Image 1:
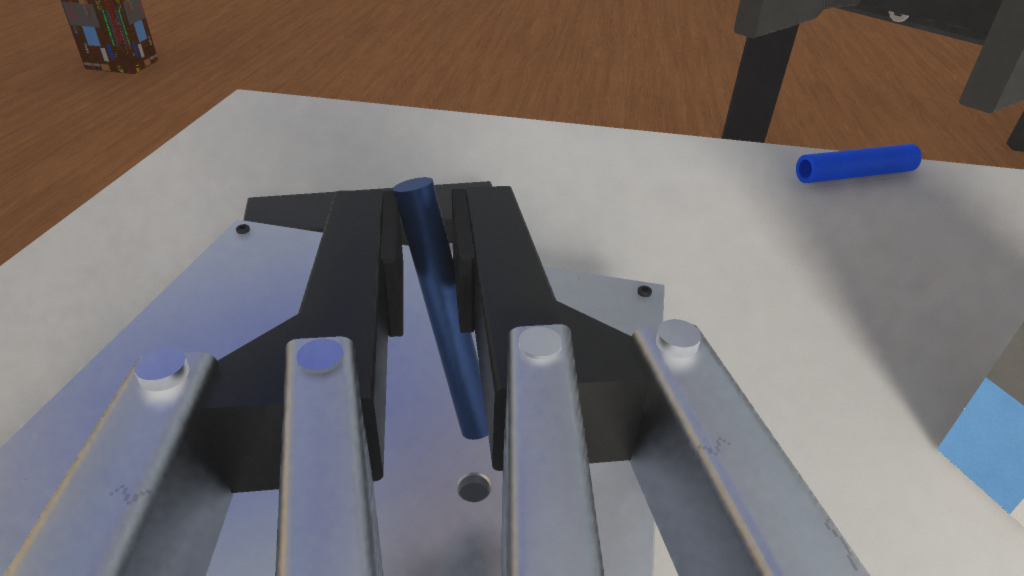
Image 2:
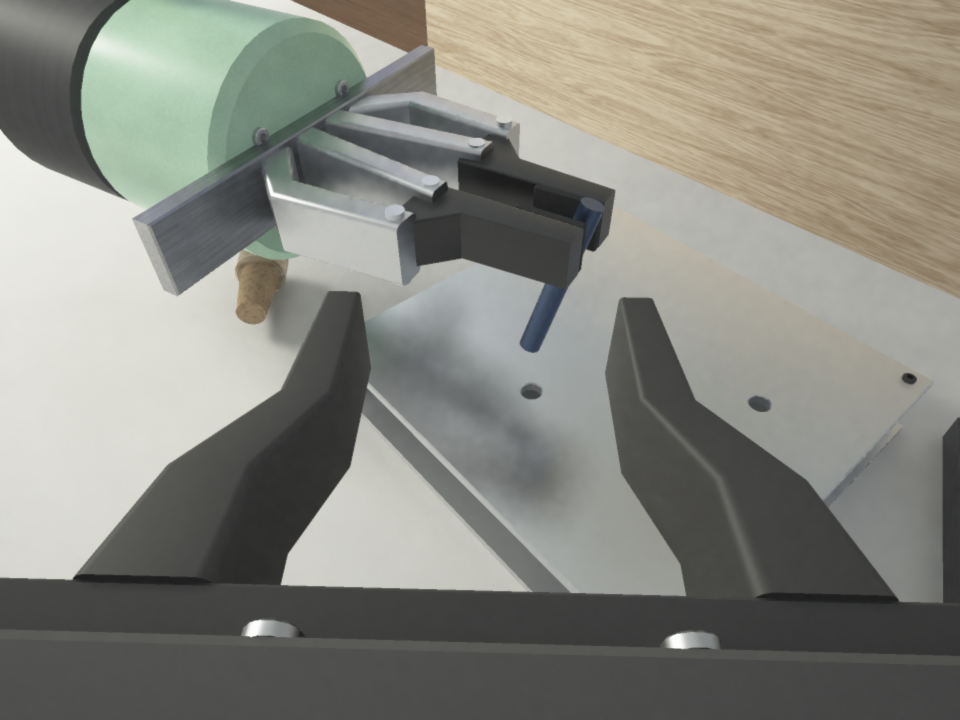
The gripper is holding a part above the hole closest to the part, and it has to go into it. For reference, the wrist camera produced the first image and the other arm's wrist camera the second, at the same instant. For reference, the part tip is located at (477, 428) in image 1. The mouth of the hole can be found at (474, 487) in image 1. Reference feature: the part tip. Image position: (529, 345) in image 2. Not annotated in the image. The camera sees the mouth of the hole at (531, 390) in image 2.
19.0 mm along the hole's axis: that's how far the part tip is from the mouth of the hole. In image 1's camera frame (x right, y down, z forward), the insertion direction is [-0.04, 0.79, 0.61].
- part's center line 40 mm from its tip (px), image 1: (422, 221)
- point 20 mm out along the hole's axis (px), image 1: (474, 419)
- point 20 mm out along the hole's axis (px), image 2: (534, 343)
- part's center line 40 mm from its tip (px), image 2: (583, 225)
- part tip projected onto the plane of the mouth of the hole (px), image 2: (526, 390)
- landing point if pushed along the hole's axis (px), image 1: (477, 492)

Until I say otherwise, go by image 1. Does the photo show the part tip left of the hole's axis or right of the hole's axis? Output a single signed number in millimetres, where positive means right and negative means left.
+0.6

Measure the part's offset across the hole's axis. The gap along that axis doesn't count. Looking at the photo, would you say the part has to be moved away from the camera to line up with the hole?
Yes

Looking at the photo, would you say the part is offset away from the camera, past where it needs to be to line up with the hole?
No

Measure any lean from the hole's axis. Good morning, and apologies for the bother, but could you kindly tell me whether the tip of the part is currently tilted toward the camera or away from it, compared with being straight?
Toward

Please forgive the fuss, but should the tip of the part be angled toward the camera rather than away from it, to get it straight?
No

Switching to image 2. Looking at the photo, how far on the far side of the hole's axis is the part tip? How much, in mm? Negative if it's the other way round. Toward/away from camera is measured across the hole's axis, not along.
+0.1
